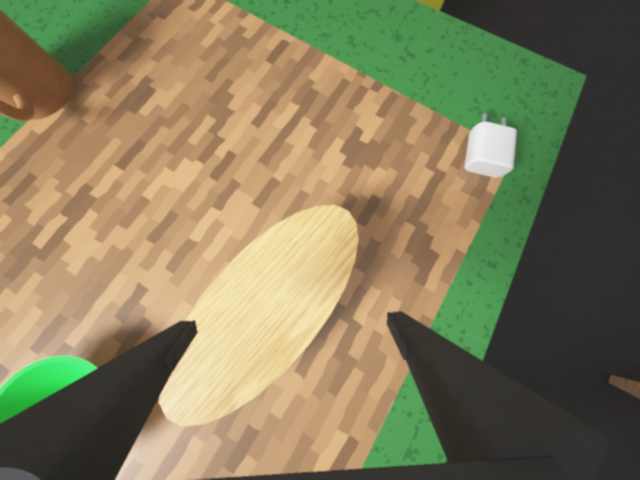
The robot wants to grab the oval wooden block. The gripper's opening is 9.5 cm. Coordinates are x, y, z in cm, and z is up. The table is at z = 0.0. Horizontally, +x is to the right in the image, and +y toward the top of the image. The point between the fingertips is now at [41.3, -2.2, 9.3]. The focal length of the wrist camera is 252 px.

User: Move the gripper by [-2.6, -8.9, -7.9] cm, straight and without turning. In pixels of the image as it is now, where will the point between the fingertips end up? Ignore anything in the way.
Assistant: [263, 438]

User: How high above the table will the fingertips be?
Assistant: 1.4 cm

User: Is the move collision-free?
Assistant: No.

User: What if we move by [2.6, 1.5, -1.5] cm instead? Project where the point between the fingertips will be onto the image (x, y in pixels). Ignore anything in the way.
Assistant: [340, 292]

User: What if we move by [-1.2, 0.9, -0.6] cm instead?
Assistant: [272, 302]

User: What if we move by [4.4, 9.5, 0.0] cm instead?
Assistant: [372, 152]
